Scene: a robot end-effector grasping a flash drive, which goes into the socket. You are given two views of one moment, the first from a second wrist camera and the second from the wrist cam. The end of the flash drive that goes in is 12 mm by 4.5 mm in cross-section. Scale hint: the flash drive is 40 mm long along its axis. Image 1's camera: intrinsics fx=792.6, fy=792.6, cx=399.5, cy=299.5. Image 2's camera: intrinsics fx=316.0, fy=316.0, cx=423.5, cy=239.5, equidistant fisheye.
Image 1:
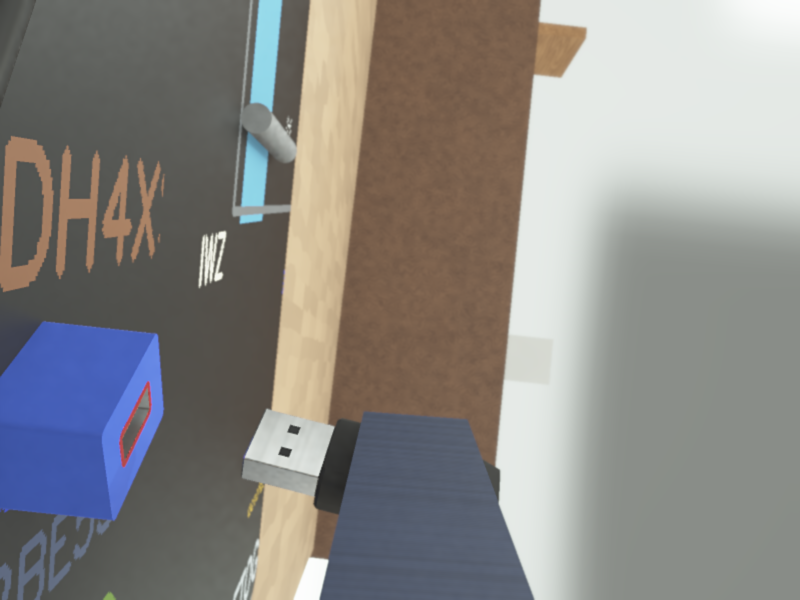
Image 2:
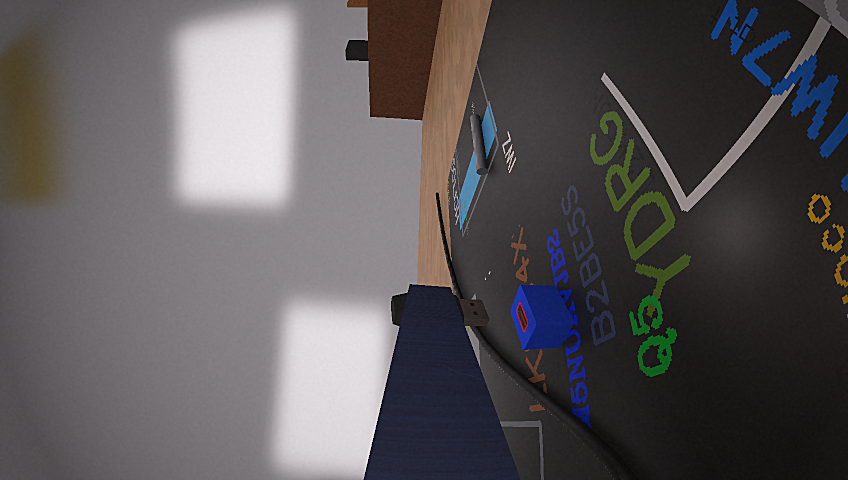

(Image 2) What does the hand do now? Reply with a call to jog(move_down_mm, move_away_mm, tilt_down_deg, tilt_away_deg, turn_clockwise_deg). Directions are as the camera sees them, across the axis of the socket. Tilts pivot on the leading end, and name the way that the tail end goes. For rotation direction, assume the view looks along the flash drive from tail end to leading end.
jog(1.9, 1.0, 0, 8, 0)
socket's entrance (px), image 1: [136, 422]
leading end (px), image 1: [253, 442]
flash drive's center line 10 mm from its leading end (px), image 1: [313, 457]
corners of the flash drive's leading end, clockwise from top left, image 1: [265, 407], [262, 427], [240, 478], [242, 457]
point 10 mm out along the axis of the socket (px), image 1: [199, 429]
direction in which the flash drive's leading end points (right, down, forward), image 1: [-0.97, -0.25, 0.01]
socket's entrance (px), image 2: [522, 316]
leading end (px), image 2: [484, 312]
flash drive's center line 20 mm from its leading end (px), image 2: [440, 311]
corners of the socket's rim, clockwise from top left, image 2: [520, 303], [527, 323], [524, 330], [517, 311]
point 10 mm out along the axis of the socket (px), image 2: [501, 317]
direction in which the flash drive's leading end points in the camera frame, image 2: [0.97, 0.09, 0.23]
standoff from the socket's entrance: 18.3 mm
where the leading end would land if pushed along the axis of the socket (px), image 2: [523, 312]
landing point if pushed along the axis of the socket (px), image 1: [138, 429]
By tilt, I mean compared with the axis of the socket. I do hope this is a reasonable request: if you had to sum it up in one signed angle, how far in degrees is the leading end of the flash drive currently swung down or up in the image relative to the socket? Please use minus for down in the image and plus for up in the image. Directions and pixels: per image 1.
+8°
